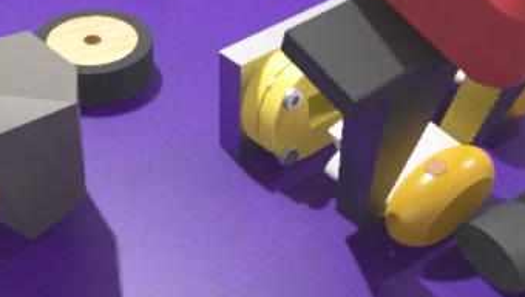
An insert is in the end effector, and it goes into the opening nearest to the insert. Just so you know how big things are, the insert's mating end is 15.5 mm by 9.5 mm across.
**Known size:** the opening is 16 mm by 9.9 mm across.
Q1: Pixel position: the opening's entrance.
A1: (328, 103)
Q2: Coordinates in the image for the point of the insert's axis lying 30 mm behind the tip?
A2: (431, 188)
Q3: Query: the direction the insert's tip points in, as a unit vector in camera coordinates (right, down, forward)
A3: [-0.64, -0.58, 0.51]
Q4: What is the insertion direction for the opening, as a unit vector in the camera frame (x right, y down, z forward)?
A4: [-0.67, -0.51, 0.53]
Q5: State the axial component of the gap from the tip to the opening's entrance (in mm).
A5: 9 mm
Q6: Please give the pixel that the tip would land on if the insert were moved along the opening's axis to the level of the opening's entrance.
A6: (327, 110)
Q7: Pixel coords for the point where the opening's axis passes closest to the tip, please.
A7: (351, 117)
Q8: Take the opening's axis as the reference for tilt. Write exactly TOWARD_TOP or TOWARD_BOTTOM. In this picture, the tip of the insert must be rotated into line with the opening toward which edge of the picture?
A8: TOWARD_BOTTOM
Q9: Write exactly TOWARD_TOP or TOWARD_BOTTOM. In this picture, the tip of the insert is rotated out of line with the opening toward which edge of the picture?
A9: TOWARD_TOP
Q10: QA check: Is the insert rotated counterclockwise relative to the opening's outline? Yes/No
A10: Yes
